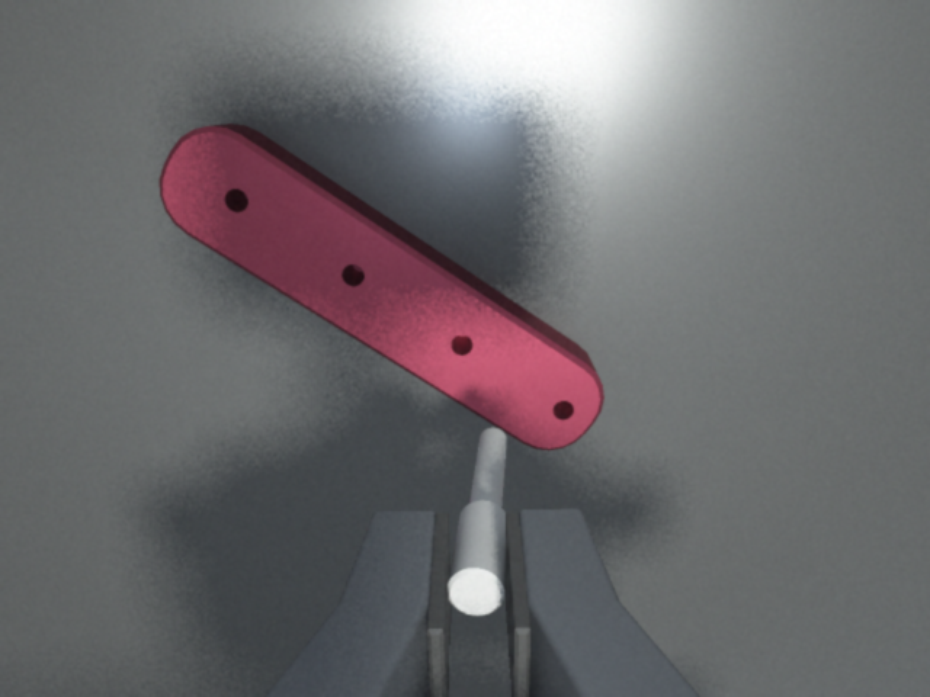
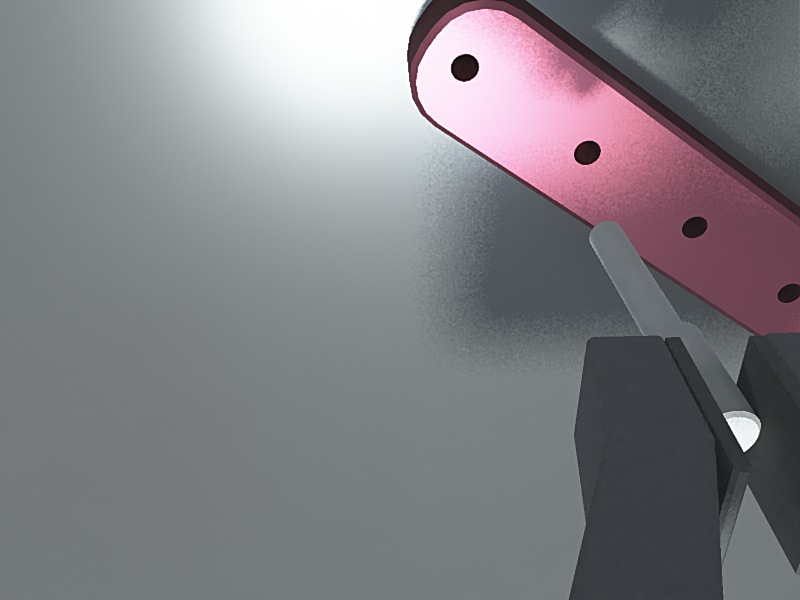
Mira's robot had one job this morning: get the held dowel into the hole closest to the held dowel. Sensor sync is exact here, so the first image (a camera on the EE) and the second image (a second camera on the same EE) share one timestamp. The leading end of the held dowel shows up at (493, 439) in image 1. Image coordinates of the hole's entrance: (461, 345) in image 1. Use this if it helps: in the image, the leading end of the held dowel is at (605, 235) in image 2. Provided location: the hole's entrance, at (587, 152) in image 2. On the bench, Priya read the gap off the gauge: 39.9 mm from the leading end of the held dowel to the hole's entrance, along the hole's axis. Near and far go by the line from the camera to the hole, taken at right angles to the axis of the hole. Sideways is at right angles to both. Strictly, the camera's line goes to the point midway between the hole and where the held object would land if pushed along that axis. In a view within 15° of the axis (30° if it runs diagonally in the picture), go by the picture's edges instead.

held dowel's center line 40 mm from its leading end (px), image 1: (477, 574)
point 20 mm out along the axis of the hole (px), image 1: (460, 376)
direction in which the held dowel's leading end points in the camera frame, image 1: [0.09, -0.34, 0.94]
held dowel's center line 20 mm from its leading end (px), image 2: (651, 311)
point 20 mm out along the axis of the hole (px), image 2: (611, 201)
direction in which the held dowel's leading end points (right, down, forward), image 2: [-0.10, -0.58, 0.81]
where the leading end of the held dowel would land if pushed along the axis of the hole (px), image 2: (558, 129)
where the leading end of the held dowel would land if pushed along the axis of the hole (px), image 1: (488, 364)

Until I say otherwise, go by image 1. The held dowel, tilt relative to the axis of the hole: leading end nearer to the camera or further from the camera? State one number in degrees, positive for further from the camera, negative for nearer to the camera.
0

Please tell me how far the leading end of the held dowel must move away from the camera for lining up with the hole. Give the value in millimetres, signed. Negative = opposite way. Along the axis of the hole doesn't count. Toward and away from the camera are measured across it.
-5

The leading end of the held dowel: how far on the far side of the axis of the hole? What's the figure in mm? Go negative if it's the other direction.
5

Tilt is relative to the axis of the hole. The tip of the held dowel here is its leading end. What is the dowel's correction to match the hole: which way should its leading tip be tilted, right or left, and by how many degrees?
Left, 5 degrees

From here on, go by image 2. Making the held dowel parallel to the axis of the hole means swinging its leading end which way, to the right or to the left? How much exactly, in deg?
right, 4°

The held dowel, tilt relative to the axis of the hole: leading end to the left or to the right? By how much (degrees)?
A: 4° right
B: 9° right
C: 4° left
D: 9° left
C
